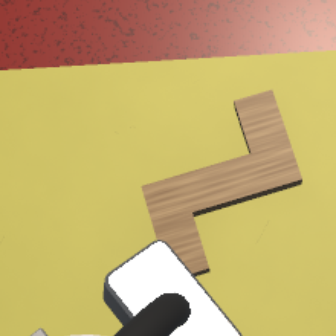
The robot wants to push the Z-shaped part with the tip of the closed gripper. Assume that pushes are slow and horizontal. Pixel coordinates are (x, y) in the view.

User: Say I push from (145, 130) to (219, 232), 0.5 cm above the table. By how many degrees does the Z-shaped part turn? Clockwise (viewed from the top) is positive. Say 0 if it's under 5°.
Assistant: -40
